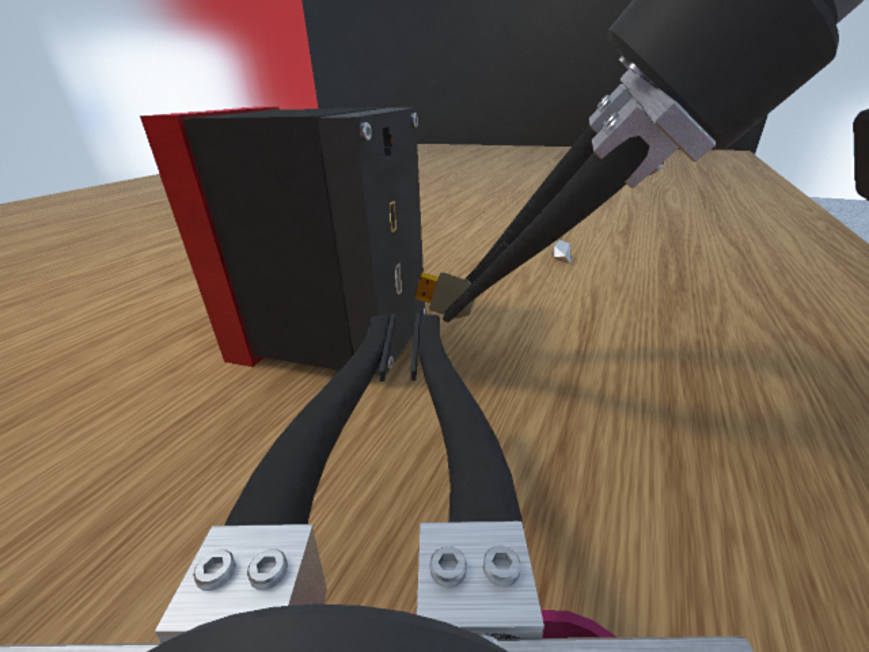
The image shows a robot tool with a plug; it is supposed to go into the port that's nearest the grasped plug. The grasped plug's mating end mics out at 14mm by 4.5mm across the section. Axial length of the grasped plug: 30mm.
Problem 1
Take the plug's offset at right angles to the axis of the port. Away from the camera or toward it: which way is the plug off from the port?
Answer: toward

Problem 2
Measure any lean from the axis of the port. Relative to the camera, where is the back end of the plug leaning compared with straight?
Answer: Away from the camera

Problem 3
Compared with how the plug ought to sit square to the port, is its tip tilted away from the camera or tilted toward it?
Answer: Toward it

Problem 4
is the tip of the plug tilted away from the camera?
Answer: no

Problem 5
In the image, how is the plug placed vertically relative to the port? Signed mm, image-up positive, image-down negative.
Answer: -2 mm

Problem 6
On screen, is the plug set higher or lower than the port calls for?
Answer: lower

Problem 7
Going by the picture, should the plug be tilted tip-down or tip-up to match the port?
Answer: tip-down

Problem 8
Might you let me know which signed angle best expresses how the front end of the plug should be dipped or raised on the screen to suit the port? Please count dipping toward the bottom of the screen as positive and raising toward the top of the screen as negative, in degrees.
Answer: +12°

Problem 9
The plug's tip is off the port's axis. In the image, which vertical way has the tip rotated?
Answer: Up
